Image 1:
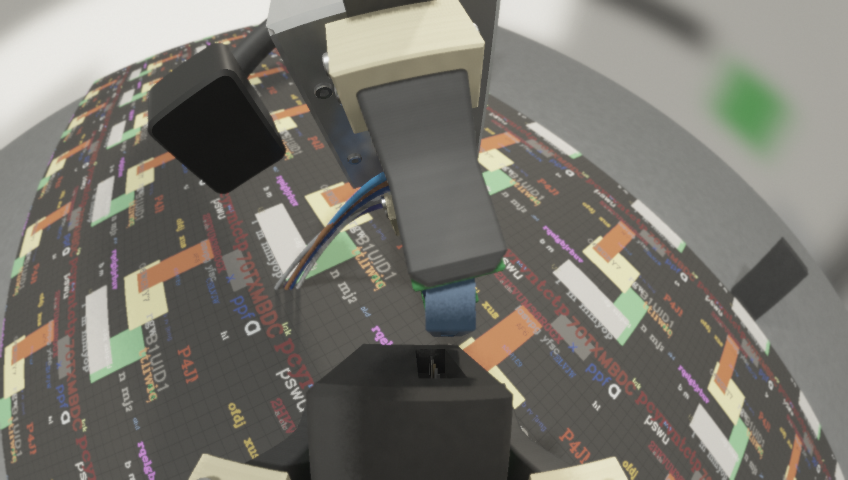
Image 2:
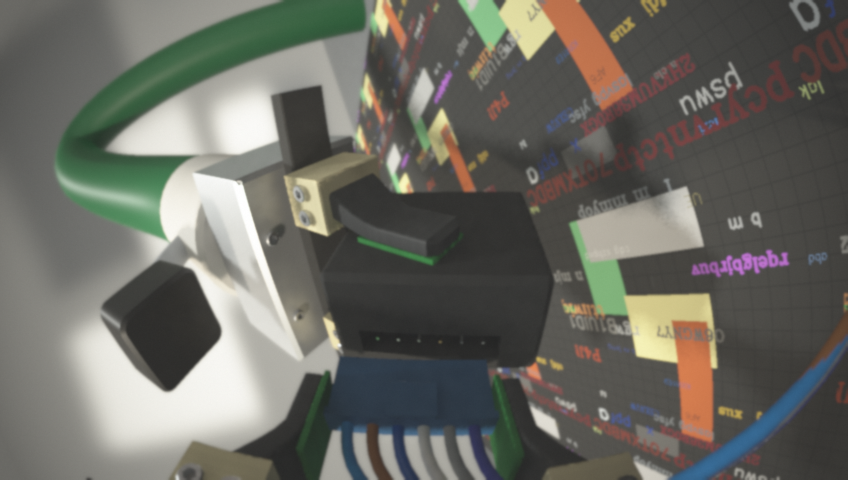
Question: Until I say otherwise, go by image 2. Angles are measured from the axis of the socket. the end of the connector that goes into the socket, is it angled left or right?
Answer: left
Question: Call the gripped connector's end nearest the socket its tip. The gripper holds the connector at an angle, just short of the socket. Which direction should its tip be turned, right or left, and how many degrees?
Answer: Right, 7 degrees
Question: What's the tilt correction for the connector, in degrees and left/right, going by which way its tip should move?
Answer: 7° right
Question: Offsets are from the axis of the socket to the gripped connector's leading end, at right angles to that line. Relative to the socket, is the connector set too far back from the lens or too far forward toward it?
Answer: Too far back from the lens, 3.3 mm.
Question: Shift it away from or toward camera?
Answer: Toward
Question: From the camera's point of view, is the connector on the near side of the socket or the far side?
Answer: The far side.
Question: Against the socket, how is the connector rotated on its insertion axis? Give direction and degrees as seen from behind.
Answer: Clockwise 5°
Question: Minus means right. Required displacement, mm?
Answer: -3.4 mm
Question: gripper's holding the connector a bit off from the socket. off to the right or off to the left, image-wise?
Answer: to the left
